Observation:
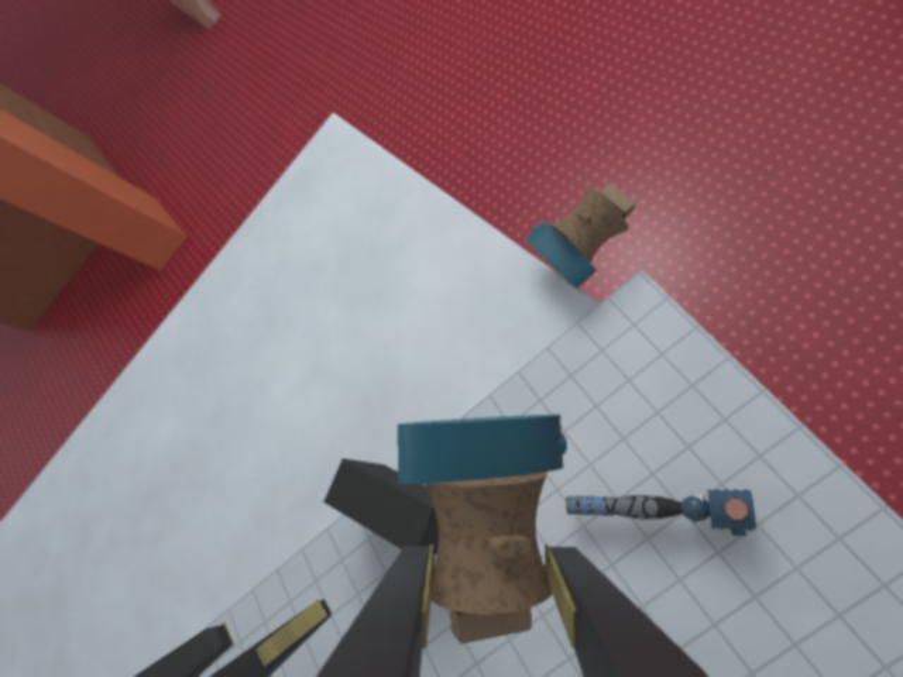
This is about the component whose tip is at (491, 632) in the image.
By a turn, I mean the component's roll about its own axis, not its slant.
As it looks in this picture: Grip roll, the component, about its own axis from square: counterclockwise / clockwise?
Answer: counterclockwise
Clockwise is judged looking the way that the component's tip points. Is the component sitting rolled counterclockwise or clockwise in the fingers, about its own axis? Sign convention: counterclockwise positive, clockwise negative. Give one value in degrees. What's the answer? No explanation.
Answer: 19
